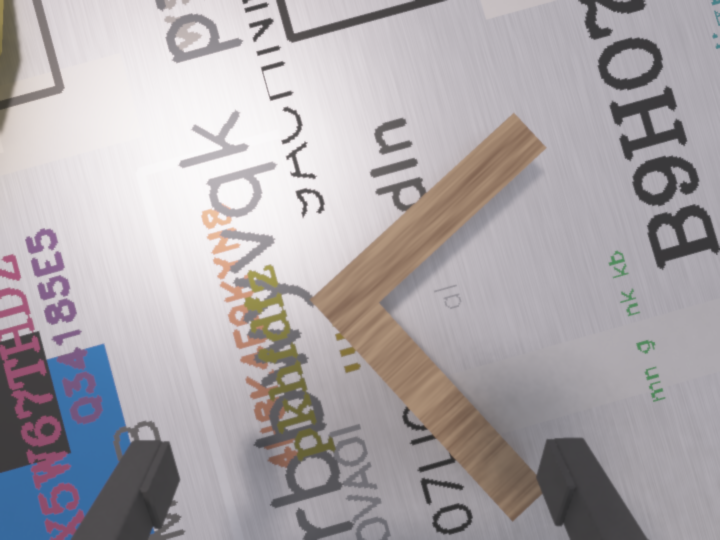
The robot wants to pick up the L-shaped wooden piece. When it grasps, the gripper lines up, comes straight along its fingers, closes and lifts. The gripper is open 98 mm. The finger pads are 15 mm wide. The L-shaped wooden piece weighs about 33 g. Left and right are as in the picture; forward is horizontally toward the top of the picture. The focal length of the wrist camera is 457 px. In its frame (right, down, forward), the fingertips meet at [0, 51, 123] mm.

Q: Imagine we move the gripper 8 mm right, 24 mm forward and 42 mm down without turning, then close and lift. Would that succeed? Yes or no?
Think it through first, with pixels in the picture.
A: Open fingertips: [246, 346] and [516, 345]
Their height above the table: 10 mm
Way in: clear.
The fingers overlap it by 13 mm from their tips.
Width at the pads: 38 mm
Once gripped, the pads press on it head-on.
Weight: about 33 g
Center of mass: [432, 309]
The pads can hold that.
Answer: Yes

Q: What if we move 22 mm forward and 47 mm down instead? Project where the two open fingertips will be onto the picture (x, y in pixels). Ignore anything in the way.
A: [227, 349] and [489, 348]

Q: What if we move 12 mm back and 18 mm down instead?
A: [198, 477] and [517, 475]

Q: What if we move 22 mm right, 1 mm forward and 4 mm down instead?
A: [262, 450] and [613, 448]

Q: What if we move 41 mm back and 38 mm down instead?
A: [217, 535] and [498, 533]
